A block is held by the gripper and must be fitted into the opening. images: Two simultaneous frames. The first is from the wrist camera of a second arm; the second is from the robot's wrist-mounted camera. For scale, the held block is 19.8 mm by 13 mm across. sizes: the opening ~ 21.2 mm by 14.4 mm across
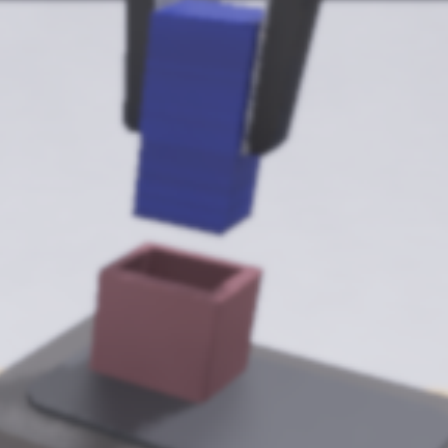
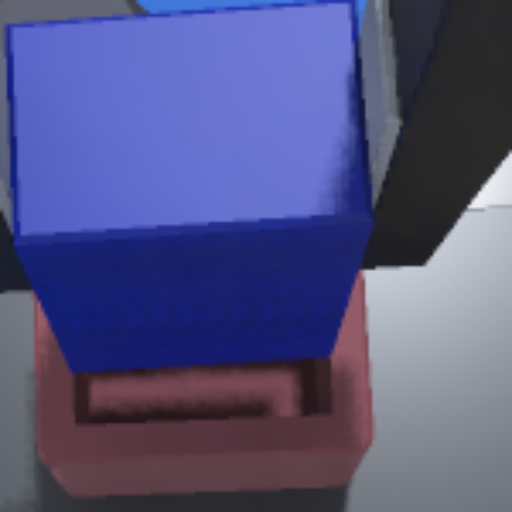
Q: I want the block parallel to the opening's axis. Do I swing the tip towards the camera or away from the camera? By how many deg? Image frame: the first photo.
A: 0°
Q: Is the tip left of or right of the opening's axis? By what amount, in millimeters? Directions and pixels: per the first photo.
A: right, 0.7 mm
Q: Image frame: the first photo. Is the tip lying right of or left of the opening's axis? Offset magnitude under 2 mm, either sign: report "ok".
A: ok
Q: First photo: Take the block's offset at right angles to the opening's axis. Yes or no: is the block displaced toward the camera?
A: No
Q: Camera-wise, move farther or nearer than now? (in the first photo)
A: Nearer
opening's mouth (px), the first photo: (180,268)
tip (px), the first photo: (191,218)
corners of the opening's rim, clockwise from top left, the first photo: (116,268), (152,246), (245,268), (211,292)
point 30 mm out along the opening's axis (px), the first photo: (201,113)
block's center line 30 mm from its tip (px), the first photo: (212,55)
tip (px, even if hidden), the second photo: (195,284)
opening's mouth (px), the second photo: (199,334)
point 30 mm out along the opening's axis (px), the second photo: (193,235)
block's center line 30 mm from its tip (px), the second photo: (188,161)
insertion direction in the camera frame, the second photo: [0.08, 0.18, 0.98]
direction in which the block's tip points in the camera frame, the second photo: [0.08, 0.18, 0.98]
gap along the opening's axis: 9.6 mm
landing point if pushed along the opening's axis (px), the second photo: (197,312)
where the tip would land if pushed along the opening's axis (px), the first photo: (184,265)
